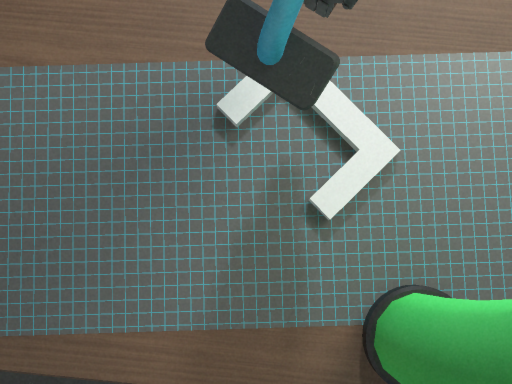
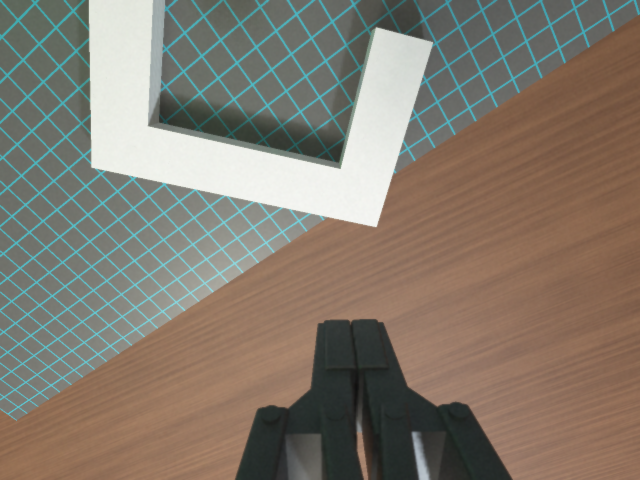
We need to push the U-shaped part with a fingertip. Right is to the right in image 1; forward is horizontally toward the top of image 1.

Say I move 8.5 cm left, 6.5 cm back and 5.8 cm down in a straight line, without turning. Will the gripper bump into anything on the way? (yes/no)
no
